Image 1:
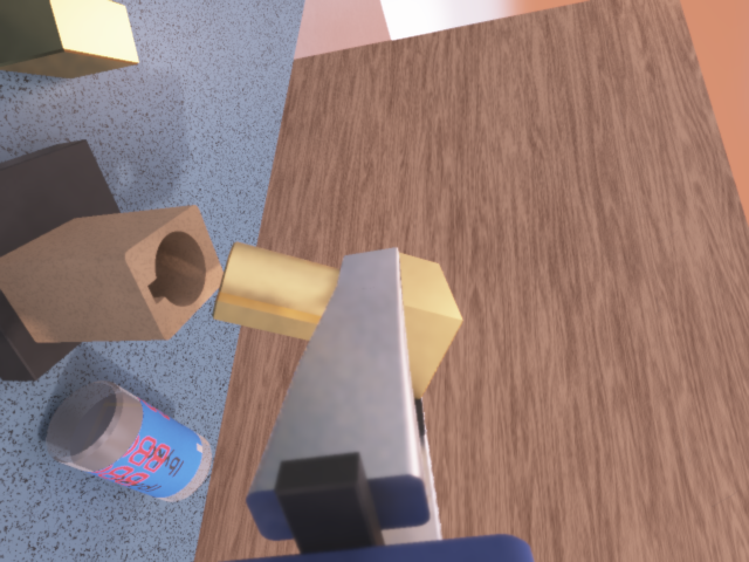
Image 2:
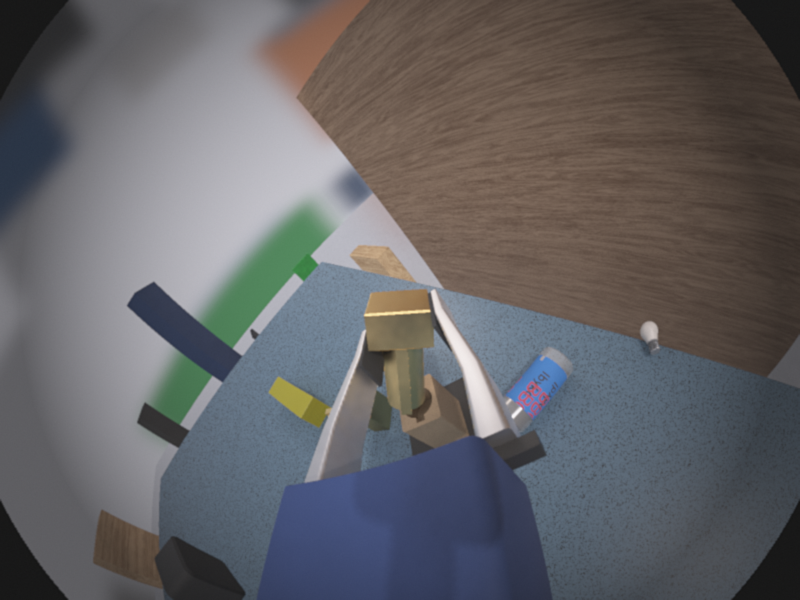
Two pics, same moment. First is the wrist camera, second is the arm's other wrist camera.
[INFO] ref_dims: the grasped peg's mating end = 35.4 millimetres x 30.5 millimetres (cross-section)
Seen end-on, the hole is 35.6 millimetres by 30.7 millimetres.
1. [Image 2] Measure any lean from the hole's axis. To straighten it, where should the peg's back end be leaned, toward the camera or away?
It should be leaned away from the camera.

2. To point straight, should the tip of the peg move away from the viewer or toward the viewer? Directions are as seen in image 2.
toward

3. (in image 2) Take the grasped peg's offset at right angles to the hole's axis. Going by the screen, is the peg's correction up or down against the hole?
The correction is up on the screen.

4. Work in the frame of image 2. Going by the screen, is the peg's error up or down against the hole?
The error is down on the screen.

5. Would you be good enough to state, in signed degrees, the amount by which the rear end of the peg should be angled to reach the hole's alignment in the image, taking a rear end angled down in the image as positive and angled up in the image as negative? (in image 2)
+35°

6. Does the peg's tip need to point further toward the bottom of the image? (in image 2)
No

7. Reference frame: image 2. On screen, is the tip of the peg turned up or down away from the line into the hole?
down

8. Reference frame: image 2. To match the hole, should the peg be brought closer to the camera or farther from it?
Farther

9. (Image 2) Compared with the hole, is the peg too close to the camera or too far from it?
Too close

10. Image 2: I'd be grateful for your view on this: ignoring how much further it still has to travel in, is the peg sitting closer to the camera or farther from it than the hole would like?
closer

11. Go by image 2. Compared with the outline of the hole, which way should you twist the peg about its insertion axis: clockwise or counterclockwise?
Twist it counterclockwise.
